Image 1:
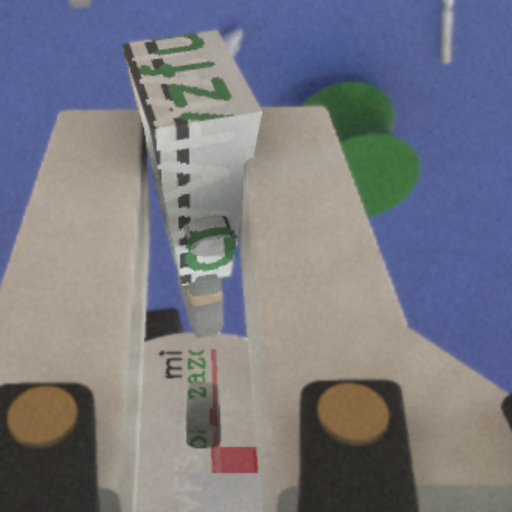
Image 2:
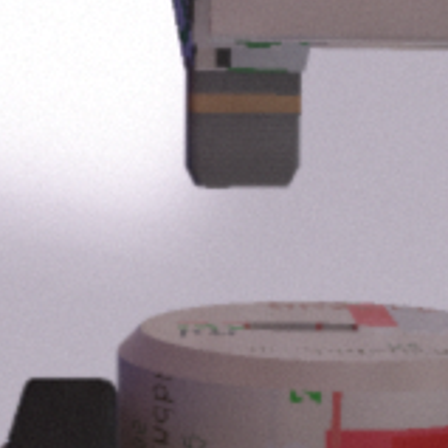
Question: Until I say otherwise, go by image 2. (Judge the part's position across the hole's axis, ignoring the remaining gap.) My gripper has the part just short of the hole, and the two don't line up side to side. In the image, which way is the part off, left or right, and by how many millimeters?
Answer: Left, 5.4 mm
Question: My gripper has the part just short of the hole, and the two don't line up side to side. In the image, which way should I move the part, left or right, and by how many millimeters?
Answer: Right, 5.4 mm
